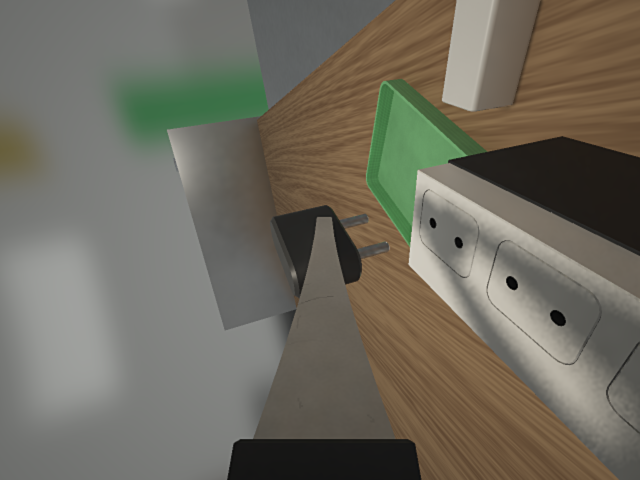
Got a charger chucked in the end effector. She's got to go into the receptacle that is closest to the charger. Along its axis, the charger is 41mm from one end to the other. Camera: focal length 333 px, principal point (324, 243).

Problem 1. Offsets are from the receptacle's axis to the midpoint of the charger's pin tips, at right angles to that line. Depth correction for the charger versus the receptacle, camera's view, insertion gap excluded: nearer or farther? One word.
farther
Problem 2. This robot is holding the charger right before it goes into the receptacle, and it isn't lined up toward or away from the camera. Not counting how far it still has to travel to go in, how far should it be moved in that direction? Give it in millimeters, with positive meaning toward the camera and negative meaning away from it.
-6 mm
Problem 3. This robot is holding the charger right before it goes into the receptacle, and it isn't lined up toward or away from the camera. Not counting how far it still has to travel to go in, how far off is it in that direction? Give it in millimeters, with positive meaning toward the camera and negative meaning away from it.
+6 mm
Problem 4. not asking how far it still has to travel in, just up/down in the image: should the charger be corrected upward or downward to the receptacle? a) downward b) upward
a
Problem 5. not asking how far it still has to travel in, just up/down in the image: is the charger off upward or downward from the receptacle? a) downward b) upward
b
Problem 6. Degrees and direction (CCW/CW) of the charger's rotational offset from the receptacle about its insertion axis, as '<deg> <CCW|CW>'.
11 CW
